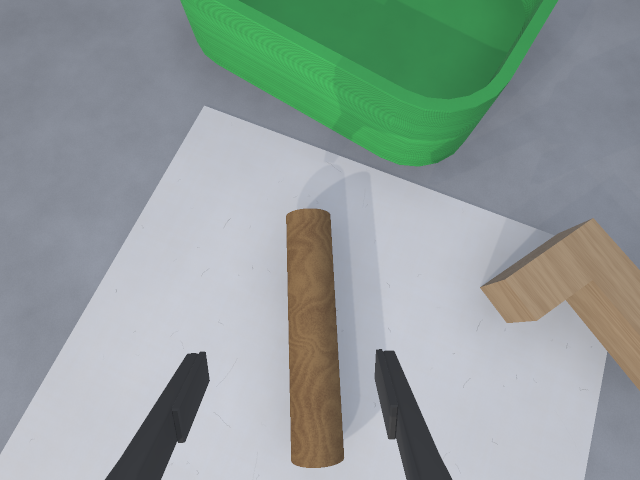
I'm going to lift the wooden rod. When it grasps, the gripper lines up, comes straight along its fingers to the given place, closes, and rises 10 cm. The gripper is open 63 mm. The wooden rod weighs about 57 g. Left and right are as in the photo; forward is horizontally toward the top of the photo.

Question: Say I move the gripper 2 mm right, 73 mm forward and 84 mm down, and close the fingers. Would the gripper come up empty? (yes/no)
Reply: no
